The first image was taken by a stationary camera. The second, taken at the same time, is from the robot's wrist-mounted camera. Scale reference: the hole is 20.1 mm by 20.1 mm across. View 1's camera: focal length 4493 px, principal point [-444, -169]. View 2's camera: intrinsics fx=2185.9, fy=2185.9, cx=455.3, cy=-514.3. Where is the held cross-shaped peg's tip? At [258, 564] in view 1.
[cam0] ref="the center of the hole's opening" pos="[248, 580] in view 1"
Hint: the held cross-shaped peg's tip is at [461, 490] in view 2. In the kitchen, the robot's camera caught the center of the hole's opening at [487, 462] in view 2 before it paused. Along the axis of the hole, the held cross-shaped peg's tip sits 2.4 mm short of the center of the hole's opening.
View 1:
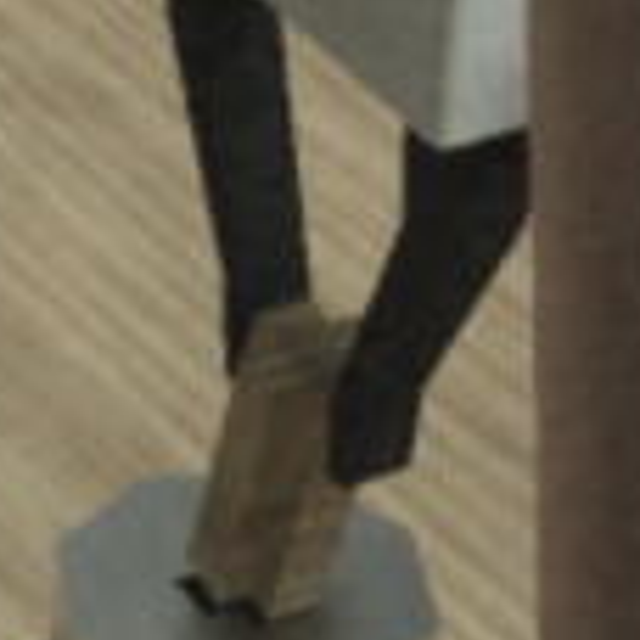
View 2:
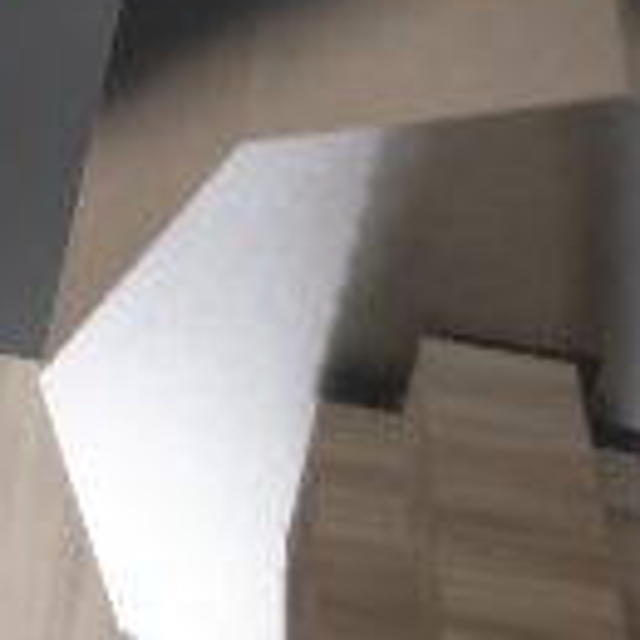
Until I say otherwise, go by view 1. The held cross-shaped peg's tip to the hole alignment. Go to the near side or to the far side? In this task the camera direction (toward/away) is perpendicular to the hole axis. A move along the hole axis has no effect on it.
near side
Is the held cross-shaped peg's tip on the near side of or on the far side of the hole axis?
far side
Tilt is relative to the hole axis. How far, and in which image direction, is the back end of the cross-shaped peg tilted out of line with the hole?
8° to the right
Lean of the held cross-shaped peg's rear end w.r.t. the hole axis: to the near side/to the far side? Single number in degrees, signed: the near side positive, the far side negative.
12
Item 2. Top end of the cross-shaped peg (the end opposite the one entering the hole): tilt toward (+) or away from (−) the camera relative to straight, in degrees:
12°
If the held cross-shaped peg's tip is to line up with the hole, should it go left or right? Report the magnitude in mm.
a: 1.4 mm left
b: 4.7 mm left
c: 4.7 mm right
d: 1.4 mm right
a
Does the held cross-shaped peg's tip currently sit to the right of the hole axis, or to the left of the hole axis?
right
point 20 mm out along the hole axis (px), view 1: [255, 471]
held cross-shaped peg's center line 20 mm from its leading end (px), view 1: [284, 477]
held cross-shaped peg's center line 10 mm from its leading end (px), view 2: [471, 603]
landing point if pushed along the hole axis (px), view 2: [461, 457]
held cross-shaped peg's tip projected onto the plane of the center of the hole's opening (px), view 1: [258, 577]
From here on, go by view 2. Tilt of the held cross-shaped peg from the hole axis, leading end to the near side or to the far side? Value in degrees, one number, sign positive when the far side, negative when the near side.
14
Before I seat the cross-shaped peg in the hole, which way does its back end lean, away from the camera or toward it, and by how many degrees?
Toward the camera, by 14 degrees.
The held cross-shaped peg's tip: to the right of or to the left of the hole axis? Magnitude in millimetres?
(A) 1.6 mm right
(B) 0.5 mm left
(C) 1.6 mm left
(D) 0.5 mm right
C
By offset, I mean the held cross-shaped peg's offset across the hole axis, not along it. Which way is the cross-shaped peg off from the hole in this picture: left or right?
left
